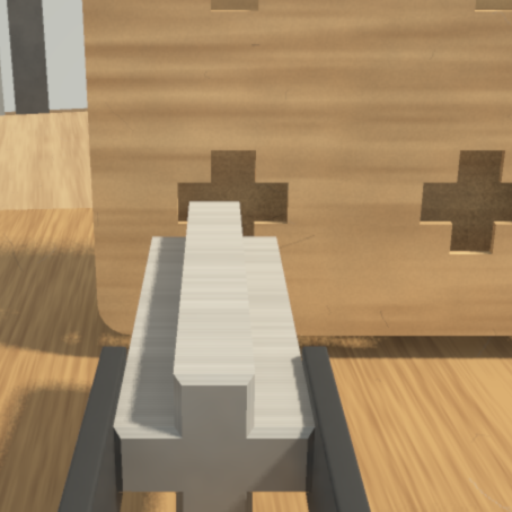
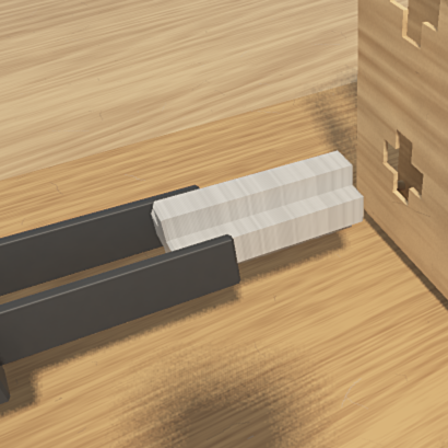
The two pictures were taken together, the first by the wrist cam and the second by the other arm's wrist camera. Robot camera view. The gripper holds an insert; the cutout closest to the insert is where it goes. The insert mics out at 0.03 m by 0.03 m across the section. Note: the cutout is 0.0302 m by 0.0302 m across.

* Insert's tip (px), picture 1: [214, 257]
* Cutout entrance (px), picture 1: [232, 203]
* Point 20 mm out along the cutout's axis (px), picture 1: [234, 231]
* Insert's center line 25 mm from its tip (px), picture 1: [214, 305]
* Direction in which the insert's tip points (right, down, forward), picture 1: [0.00, -0.30, 0.95]
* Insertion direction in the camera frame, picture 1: [0.00, -0.30, 0.95]
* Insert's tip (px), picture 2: [347, 189]
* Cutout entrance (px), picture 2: [402, 168]
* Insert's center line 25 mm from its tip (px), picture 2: [291, 206]
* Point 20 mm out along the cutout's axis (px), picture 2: [360, 181]
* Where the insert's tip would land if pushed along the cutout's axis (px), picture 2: [395, 174]
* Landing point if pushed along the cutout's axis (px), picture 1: [214, 222]
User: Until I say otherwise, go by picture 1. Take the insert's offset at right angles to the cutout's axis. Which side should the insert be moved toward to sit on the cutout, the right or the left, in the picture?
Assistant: right
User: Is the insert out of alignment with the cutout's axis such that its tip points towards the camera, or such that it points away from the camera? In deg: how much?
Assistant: 0°
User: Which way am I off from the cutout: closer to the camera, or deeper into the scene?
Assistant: Deeper into the scene.
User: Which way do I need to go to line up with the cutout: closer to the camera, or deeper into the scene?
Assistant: Closer to the camera.
